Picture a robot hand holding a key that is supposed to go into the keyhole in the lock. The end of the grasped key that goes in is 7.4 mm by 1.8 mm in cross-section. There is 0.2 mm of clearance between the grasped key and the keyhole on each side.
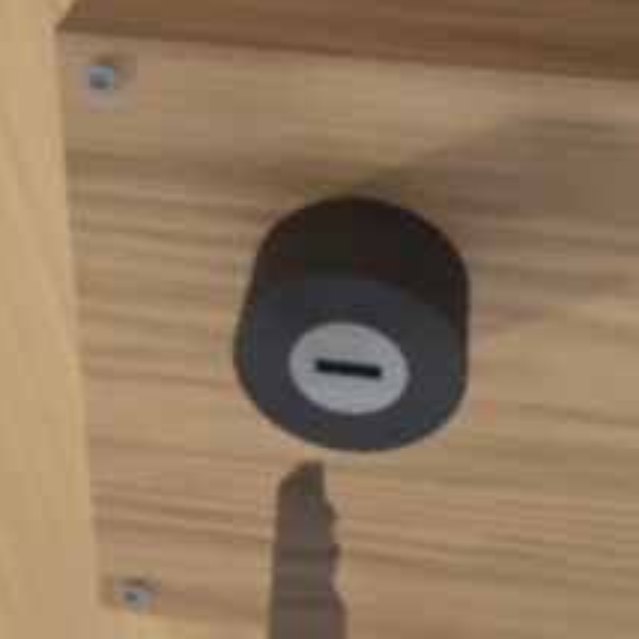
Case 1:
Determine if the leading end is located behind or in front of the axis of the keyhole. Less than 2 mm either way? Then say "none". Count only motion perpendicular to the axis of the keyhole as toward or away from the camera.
behind
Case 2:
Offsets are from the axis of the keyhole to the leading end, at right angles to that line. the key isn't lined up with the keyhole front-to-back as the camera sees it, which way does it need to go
forward, toward the camera
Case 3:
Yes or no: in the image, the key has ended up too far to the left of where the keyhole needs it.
Yes
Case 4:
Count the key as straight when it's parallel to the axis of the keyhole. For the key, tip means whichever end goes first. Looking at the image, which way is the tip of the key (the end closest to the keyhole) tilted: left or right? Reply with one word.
left
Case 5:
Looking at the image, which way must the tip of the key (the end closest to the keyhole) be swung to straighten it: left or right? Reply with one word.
right
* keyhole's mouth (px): (348, 368)
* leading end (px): (313, 467)
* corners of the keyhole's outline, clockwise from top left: (314, 357), (382, 365), (381, 380), (314, 372)
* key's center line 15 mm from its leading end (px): (308, 597)
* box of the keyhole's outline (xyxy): [314, 357, 382, 380]
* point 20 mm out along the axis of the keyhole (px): (325, 521)
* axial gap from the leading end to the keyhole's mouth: 10.5 mm
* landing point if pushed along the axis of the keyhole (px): (325, 392)
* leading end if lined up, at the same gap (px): (337, 443)
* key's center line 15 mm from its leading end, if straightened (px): (292, 597)
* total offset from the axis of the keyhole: 4.7 mm
